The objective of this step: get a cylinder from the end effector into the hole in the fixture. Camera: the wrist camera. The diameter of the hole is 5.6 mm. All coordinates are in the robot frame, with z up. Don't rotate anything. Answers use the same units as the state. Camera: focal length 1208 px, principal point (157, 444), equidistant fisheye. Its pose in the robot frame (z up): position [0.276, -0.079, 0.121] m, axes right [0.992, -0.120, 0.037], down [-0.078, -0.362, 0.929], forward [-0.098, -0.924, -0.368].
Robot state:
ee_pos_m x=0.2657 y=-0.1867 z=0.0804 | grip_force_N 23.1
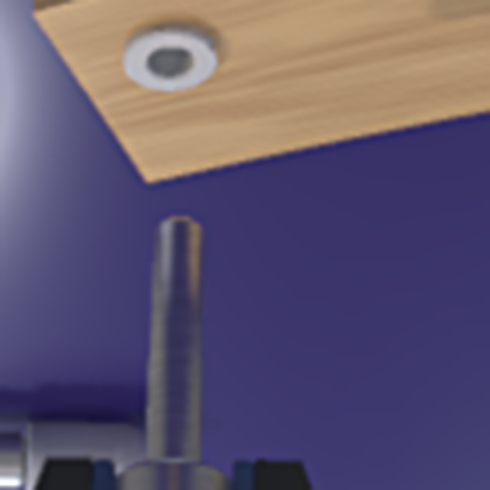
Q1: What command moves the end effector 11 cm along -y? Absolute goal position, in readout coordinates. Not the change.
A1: x=0.2657 y=-0.2967 z=0.0804
